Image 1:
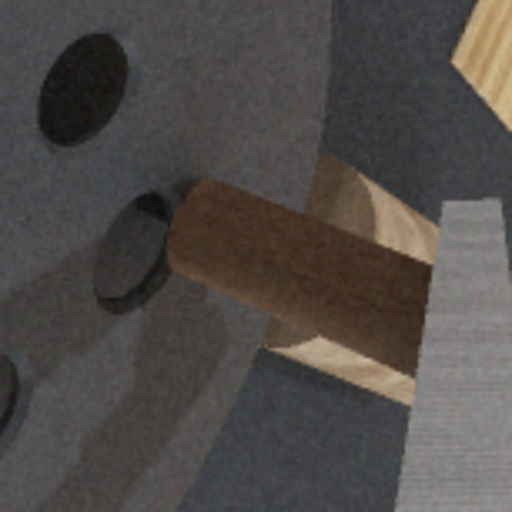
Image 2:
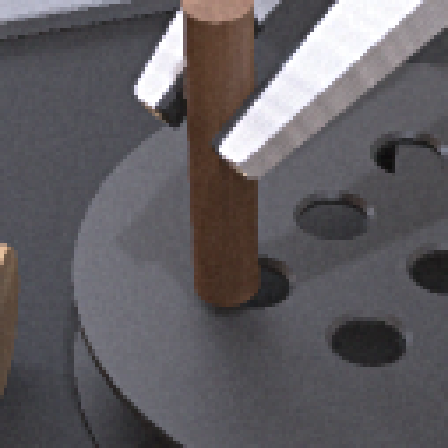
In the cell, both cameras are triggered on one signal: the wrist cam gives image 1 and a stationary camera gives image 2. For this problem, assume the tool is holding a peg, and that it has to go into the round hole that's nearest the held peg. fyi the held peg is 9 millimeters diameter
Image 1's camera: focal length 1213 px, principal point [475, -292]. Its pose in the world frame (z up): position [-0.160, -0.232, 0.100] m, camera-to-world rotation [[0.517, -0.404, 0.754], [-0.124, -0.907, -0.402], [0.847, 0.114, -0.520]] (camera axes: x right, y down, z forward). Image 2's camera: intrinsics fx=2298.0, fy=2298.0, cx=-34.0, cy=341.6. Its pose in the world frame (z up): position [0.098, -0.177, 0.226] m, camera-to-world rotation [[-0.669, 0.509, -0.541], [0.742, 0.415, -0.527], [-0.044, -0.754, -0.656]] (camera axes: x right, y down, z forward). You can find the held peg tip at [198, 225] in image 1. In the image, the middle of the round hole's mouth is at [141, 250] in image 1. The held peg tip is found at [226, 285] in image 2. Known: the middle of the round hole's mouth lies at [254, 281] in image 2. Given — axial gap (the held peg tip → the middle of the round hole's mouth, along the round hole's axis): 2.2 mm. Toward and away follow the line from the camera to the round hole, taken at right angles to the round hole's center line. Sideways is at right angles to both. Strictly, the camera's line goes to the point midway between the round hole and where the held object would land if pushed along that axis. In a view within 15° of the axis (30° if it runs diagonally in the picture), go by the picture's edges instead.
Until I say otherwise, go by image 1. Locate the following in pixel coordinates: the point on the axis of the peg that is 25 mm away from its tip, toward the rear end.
[412, 316]
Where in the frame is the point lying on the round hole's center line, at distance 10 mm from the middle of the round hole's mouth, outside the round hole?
[218, 287]
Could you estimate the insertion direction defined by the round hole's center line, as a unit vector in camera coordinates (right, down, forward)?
[-0.85, -0.11, 0.52]
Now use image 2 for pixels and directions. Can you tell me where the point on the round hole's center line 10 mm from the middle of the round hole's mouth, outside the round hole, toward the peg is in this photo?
[257, 225]
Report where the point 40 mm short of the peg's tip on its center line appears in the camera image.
[219, 48]
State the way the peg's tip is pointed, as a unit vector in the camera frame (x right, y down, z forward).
[0.10, 0.74, 0.66]
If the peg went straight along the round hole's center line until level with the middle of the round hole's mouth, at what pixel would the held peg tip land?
[225, 296]
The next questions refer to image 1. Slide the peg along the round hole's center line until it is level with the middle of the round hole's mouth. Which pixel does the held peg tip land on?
[182, 218]
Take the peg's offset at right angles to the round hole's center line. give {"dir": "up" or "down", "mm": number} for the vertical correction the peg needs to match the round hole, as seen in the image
{"dir": "down", "mm": 4.1}
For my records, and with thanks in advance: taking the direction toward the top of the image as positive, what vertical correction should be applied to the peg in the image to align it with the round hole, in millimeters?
-4.1 mm
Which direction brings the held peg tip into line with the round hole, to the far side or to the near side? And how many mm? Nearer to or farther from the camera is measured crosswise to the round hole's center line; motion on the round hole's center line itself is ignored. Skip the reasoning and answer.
near side, 3.6 mm
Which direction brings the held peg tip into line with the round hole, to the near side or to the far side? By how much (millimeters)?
near side, 3.6 mm
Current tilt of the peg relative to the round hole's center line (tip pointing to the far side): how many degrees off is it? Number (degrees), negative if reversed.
-3
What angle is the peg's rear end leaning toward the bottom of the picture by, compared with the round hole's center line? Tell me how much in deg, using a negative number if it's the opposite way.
-1
